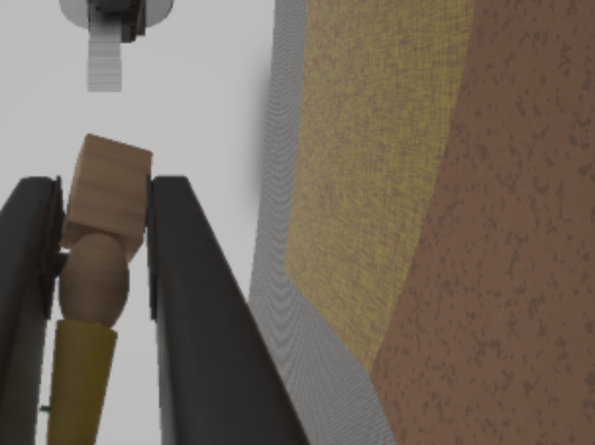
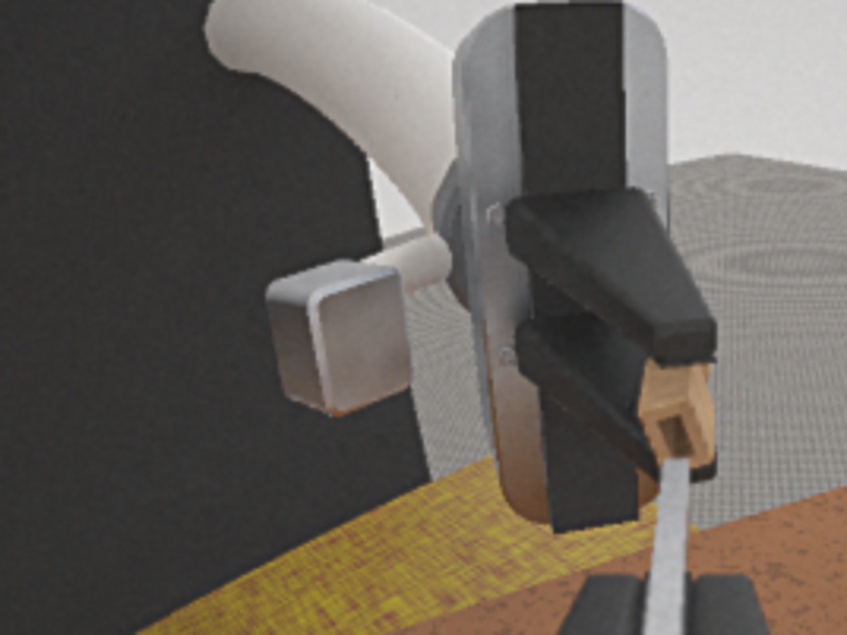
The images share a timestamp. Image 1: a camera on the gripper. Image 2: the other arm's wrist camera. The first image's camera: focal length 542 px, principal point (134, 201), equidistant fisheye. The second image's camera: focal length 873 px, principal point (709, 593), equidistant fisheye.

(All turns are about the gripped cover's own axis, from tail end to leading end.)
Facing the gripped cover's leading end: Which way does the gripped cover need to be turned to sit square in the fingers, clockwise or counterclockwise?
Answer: Clockwise
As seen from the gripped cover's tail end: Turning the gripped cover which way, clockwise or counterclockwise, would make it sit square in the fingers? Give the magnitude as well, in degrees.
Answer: 18° counterclockwise
